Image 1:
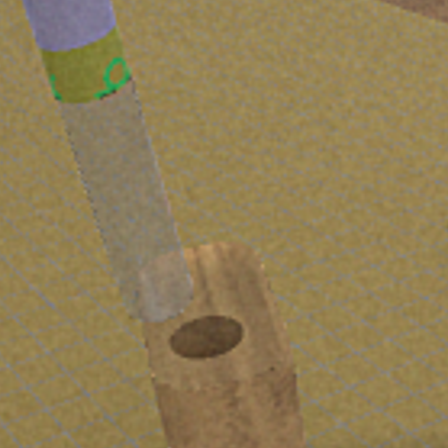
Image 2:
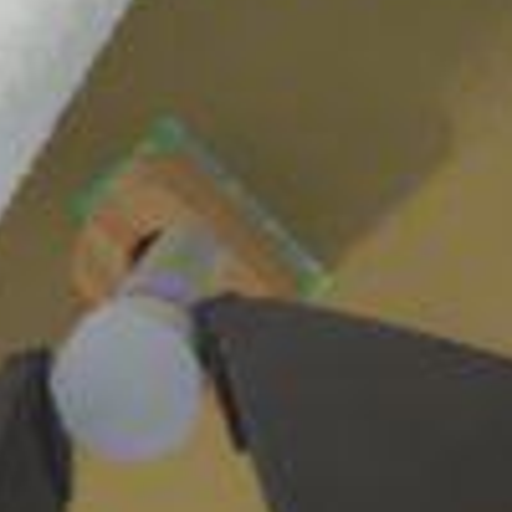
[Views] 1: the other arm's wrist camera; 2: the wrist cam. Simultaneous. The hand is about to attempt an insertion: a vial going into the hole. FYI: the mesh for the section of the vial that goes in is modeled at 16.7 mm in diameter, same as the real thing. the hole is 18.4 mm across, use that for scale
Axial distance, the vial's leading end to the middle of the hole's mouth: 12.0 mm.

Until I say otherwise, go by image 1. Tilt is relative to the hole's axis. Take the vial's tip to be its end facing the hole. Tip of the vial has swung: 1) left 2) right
2
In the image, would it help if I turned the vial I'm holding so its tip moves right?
No
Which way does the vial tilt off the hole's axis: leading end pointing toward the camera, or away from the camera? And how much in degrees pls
Away, 6°
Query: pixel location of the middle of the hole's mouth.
[206, 336]
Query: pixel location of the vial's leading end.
[160, 301]
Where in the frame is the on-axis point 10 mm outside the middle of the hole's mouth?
[199, 302]
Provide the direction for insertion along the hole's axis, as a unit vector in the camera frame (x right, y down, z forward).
[0.17, 0.87, 0.47]
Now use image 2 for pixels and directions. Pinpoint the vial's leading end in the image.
[188, 256]
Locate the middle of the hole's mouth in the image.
[163, 267]
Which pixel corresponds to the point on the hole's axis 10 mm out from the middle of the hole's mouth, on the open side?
[160, 278]
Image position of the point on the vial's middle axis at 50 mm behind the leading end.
[170, 295]
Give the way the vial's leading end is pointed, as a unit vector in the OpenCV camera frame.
[0.18, -0.14, 0.97]
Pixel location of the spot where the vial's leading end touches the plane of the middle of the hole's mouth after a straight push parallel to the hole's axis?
[190, 243]
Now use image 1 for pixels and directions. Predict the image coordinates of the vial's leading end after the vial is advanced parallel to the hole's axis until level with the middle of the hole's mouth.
[170, 343]
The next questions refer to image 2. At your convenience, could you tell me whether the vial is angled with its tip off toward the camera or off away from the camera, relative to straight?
Away
